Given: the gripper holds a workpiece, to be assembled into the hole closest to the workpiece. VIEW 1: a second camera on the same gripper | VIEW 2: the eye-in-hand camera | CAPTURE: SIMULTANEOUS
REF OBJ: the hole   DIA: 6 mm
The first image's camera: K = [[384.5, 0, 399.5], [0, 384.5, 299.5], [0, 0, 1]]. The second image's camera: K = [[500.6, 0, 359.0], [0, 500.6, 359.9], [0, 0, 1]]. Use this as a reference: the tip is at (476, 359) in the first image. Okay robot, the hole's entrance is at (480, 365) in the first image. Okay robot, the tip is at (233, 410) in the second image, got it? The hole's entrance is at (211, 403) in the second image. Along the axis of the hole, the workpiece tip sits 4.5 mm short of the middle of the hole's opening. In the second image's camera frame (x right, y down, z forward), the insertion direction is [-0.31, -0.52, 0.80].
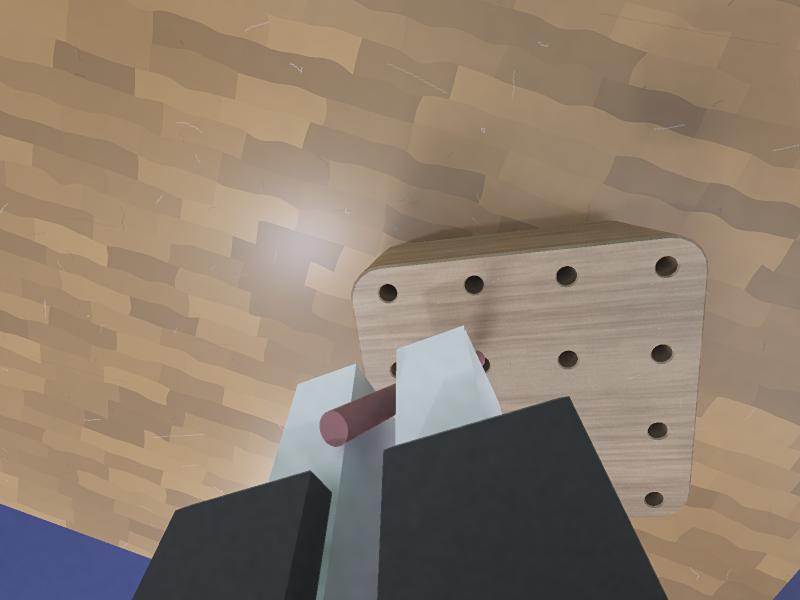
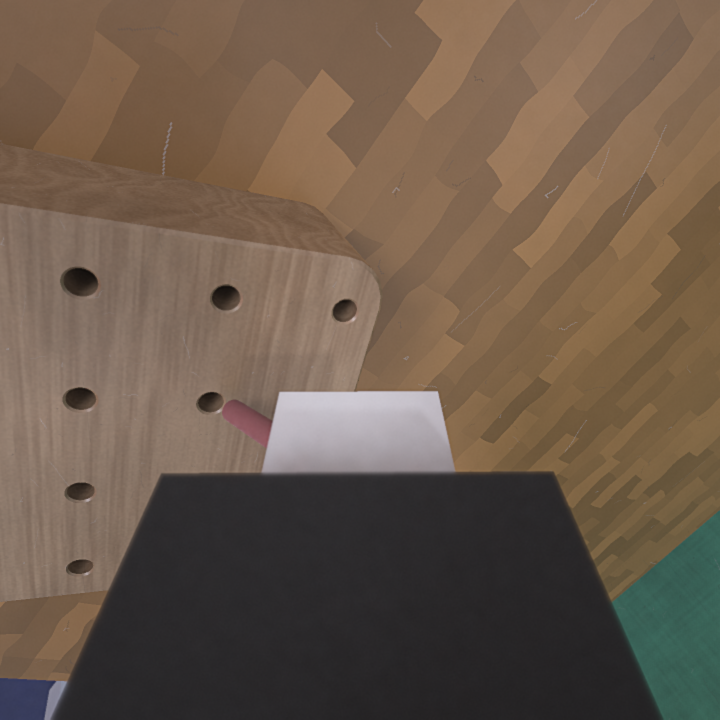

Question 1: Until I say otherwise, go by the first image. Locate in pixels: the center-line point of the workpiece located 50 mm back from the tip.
(403, 394)
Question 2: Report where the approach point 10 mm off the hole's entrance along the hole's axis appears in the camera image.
(483, 379)
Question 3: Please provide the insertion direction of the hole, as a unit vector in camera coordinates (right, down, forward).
[0.13, -0.28, 0.95]
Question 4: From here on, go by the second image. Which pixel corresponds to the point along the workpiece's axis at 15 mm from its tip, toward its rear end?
(263, 430)
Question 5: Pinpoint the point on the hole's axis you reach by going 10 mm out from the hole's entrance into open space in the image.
(214, 429)
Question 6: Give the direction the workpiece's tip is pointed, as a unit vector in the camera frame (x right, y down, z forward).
[-0.63, -0.21, 0.75]
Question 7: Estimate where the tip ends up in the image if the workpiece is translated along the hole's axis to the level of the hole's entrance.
(230, 399)
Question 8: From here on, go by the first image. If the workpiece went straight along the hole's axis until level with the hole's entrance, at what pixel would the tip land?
(475, 353)
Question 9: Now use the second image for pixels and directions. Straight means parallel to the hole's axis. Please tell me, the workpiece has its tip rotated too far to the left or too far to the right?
Too far to the left.
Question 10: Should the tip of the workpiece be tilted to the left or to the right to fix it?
The tip should be tilted to the right.
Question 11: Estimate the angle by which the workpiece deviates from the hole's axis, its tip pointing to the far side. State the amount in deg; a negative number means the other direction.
15.3
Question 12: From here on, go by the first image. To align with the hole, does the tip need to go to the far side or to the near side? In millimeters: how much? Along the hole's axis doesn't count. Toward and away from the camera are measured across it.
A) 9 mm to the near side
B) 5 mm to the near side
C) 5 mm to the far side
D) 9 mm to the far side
C
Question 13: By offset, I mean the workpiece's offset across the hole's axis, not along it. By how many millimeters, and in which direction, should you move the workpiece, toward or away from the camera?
5 mm away from the camera
